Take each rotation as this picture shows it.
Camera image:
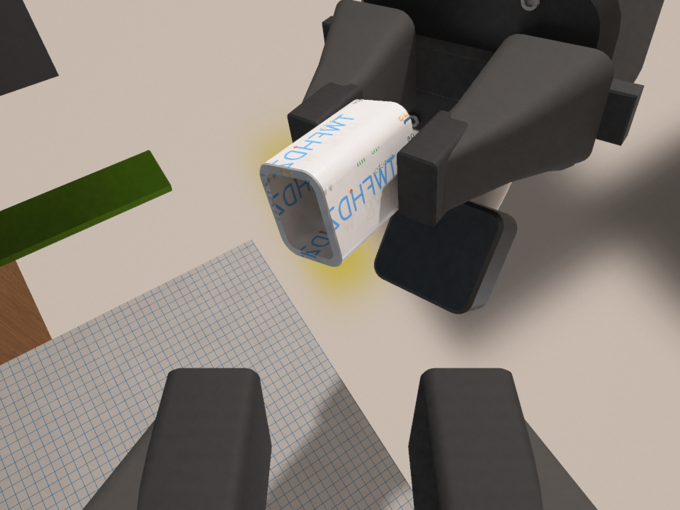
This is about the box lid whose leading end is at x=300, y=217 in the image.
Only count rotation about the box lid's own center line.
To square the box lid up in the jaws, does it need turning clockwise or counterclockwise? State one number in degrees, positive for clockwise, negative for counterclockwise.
12
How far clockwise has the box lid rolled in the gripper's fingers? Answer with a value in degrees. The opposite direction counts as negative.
-12
